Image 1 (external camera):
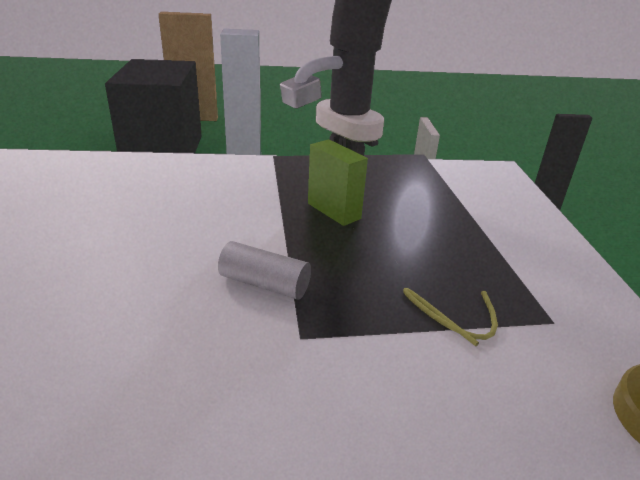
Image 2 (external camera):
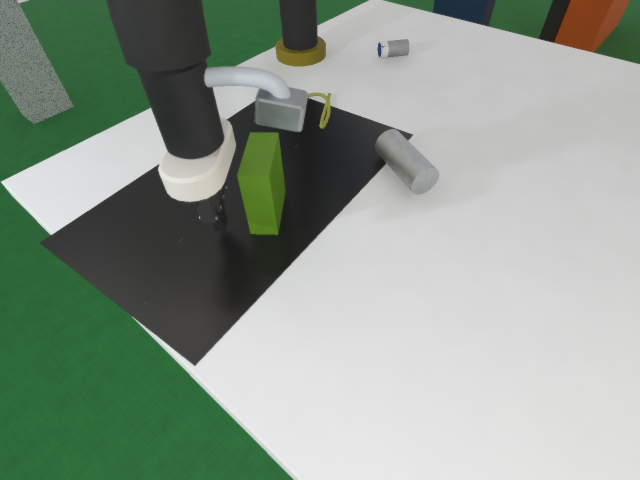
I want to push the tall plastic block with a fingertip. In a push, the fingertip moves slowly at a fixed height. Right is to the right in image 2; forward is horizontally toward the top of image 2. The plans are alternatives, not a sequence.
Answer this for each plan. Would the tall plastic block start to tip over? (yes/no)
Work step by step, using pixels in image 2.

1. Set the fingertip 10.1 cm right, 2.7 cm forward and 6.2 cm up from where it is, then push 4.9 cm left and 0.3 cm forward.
Center of mass: (264, 184)
Path: (313, 161) to (264, 161)
The push is 7.2 cm up, and the edge of the base is 1.5 cm past the center of mass.
Tipping takes table friction over about 0.2, and most tables have more.
Answer: yes

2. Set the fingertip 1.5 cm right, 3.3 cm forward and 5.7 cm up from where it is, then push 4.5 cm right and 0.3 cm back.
Center of mass: (264, 184)
Path: (229, 164) to (272, 165)
The push is 6.6 cm up, and the edge of the base is 1.5 cm past the center of mass.
Tipping takes table friction over about 0.2, and most tables have more.
Answer: yes

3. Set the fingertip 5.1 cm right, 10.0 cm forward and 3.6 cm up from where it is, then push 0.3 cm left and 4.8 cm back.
Center of mass: (264, 184)
Path: (272, 141) to (266, 167)
The push is 4.6 cm up, and the edge of the base is 3.5 cm past the center of mass.
Tipping takes table friction over about 0.8, and most tables have less.
Answer: no
